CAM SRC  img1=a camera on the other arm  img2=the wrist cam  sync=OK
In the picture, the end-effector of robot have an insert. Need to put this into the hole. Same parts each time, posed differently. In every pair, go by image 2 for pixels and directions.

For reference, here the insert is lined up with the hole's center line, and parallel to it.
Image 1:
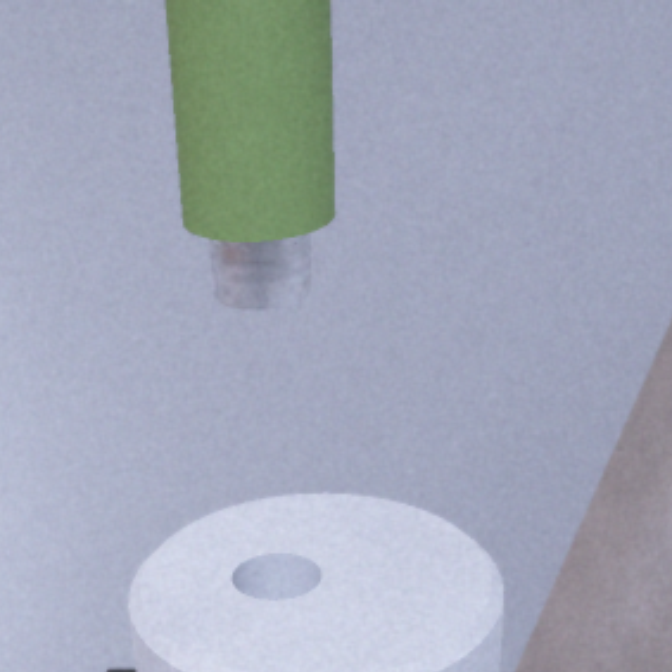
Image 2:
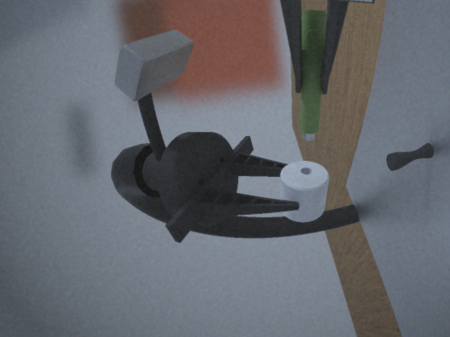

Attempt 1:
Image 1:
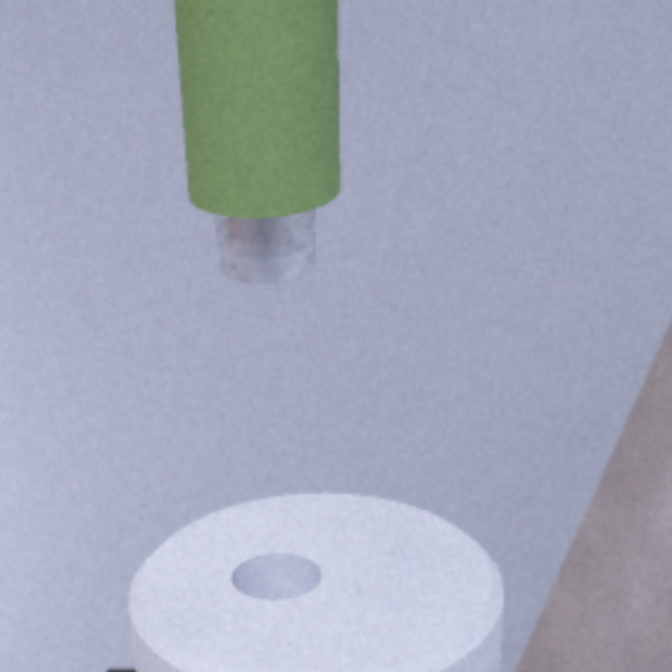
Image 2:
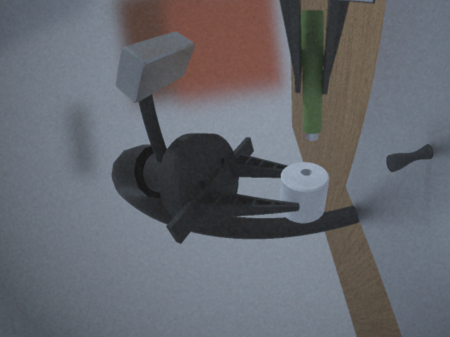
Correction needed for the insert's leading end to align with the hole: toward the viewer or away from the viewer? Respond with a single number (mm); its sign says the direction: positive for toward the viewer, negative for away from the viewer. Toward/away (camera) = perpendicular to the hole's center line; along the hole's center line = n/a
-0.8
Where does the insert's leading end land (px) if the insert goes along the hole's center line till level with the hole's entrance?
(309,173)
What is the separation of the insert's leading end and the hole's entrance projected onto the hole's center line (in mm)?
28.5

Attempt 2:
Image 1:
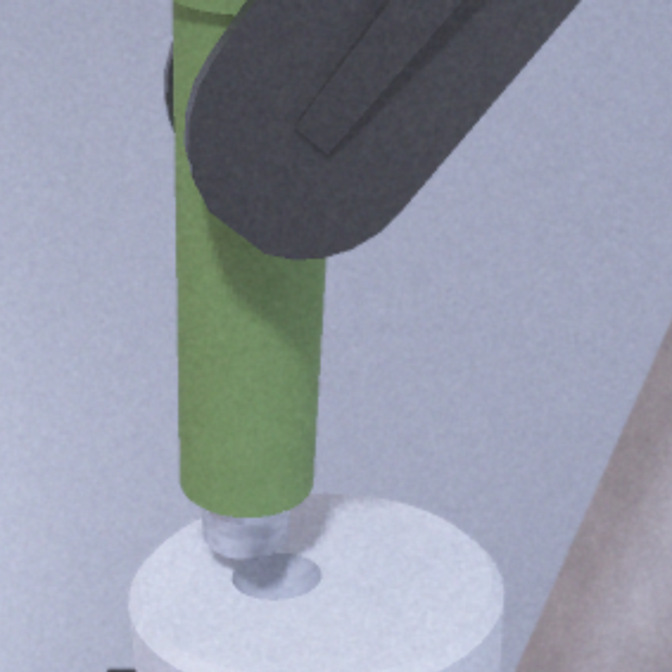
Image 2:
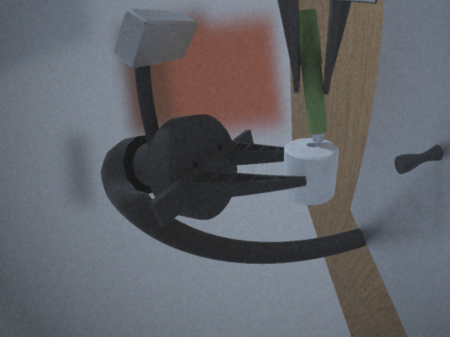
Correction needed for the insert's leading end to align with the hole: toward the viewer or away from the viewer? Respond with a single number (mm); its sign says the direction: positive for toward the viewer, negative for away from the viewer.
2.4
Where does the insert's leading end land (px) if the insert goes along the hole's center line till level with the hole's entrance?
(318,143)
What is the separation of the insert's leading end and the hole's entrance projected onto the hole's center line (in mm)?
2.8

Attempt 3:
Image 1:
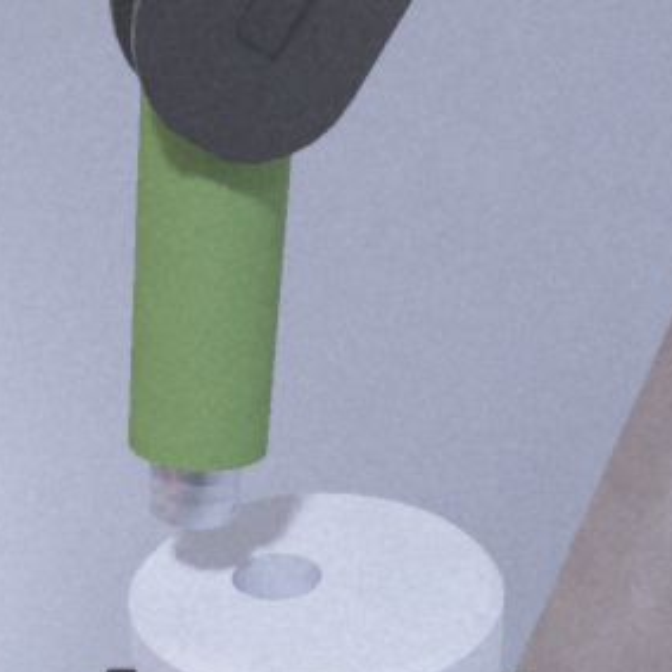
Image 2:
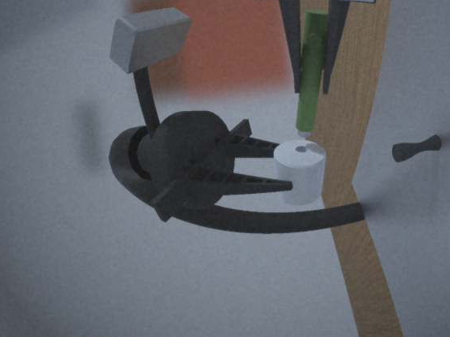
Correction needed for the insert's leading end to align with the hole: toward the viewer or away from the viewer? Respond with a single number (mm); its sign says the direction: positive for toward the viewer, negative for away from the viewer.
7.0
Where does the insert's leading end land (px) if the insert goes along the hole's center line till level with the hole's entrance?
(303,143)
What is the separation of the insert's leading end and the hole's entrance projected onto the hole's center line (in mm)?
7.6
